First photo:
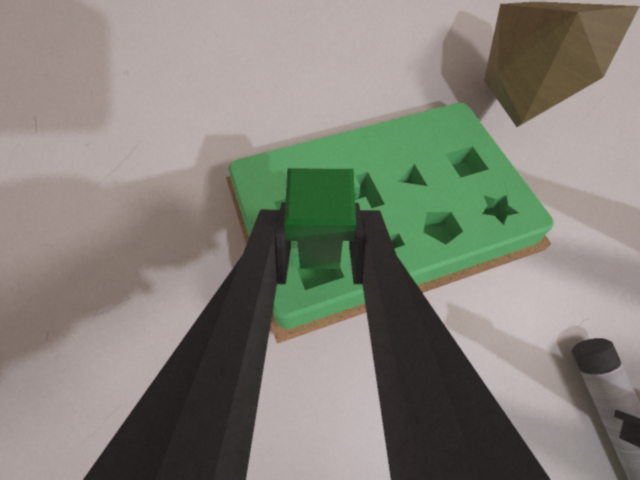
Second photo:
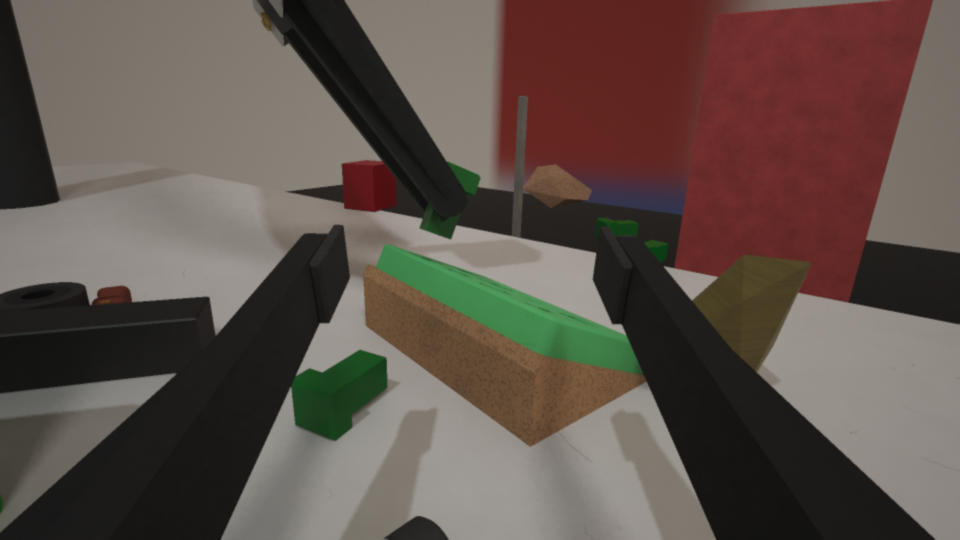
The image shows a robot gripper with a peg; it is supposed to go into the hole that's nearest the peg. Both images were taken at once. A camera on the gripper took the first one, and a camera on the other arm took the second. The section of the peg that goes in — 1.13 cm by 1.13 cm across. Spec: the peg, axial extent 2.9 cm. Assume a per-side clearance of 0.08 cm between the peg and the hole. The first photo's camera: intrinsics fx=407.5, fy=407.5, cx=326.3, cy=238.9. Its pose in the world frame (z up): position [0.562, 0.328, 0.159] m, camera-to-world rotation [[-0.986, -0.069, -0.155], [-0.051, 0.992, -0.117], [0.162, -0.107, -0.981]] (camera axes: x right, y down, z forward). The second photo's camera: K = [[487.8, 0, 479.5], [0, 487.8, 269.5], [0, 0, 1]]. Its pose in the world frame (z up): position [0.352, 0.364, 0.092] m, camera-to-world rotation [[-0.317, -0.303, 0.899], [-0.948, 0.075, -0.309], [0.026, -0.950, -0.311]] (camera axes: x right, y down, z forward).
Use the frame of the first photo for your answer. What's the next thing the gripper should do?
Twist the peg 20 degrees counterclockwise, as seen from its back end. Move the peg 0.6 mm left and 0.7 mm away from the camera. Then slide it straight in.
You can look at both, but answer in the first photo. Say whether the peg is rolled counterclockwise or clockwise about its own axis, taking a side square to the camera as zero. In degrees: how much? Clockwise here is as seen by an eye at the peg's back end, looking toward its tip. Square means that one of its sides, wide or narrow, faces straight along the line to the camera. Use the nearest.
0 degrees
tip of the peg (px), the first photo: (320, 251)
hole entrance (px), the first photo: (317, 265)
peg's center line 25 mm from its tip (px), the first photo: (320, 202)
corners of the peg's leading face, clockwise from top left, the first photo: (300, 234), (339, 234), (339, 269), (299, 268)
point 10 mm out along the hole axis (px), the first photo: (317, 250)
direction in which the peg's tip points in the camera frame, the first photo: [-0.02, 0.49, 0.87]
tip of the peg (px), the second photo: (434, 234)
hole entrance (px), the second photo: (426, 259)
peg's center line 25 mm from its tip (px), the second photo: (455, 177)
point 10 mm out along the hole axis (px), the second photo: (435, 236)
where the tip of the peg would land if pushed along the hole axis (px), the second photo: (425, 258)
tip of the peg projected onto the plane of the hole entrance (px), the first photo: (319, 267)
